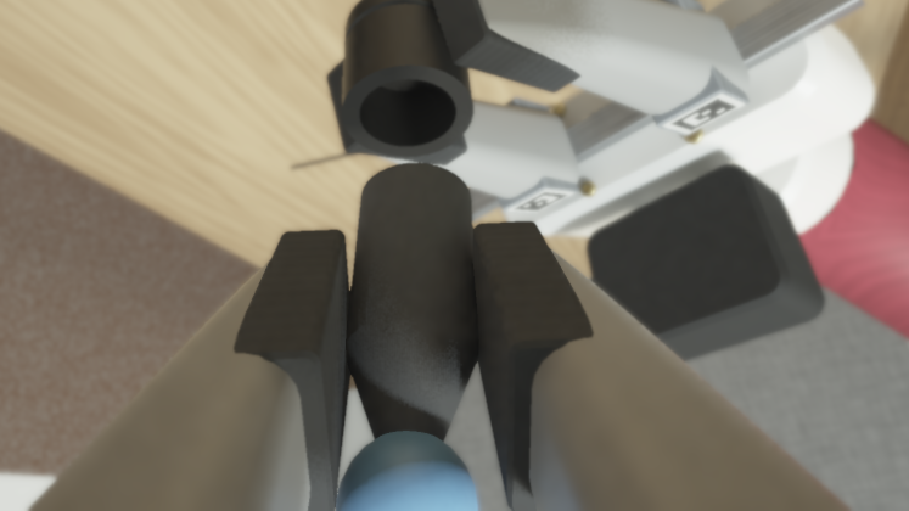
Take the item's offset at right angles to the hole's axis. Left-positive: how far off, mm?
-0.7 mm
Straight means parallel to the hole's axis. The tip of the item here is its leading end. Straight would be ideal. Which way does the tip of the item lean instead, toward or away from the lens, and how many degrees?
Away from the lens, 6.2°
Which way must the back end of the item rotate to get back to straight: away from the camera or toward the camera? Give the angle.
Away from the camera, 6.2°
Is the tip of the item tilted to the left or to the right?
The tip is tilted to the right.
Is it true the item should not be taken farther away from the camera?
No
